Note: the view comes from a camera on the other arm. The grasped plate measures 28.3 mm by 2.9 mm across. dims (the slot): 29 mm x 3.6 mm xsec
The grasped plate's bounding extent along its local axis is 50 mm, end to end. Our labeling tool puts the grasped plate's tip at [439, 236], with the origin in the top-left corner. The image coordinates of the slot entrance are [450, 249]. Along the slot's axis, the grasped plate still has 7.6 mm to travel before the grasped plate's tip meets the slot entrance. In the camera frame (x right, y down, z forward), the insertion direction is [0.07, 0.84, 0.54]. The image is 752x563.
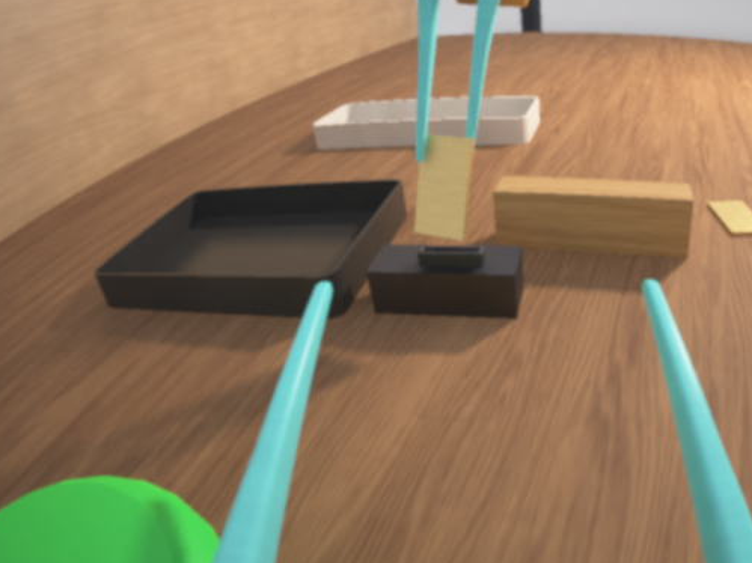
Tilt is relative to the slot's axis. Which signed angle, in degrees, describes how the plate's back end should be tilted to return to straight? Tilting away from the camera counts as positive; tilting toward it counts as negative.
-15.9°
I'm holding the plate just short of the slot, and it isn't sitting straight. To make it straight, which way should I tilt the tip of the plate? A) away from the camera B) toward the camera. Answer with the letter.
A
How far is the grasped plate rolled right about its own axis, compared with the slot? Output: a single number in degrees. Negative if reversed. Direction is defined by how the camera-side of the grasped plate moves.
-17.8
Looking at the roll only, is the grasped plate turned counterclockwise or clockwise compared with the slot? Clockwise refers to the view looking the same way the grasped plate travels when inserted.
Clockwise
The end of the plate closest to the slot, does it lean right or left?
It leans left.
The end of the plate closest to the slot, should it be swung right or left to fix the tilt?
It should be swung right.
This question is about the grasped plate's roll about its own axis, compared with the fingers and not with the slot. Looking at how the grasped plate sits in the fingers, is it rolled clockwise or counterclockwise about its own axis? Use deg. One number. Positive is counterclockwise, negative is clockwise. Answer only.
-19.8
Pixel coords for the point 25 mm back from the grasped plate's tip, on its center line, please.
[443, 186]
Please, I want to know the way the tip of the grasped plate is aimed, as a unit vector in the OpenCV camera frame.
[-0.09, 0.96, 0.28]
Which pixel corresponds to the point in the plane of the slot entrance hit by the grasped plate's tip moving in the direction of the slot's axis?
[441, 249]
